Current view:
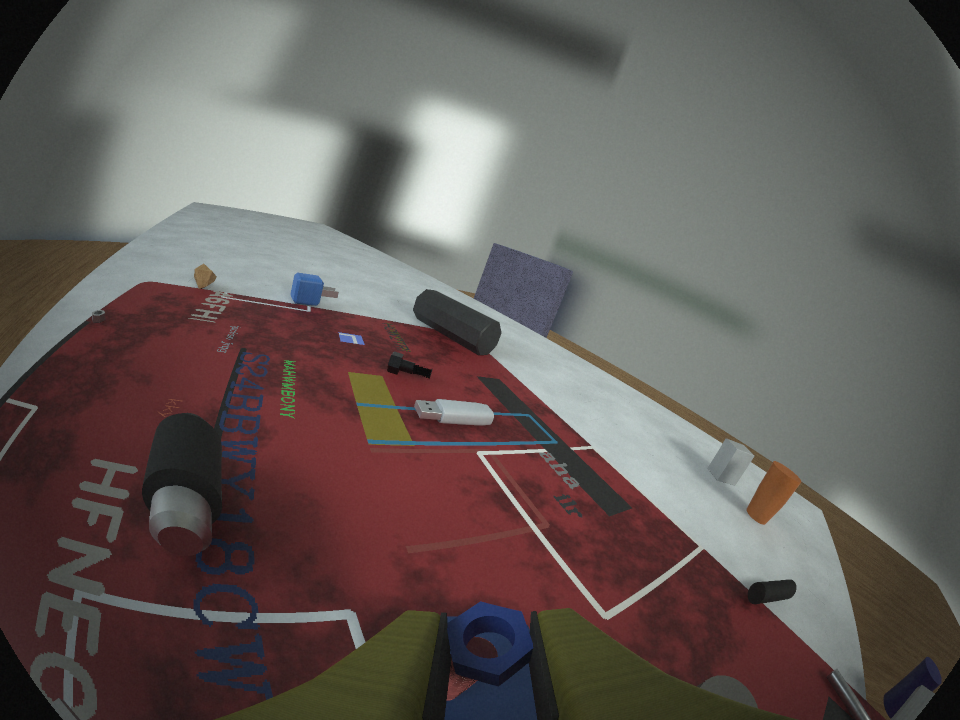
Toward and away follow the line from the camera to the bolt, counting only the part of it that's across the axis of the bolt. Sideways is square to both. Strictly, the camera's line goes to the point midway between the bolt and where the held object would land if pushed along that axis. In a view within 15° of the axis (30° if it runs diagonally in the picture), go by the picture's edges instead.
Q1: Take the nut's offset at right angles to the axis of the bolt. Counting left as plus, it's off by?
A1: -1.2 mm
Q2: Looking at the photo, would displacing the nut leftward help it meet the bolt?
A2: Yes
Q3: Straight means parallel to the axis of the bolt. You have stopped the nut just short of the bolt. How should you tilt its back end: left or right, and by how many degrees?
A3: Right, 16°
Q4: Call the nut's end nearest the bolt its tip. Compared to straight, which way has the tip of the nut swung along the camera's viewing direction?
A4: Away from the camera
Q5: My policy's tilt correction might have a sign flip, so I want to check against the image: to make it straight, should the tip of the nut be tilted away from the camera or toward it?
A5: The tip should be tilted toward the camera.
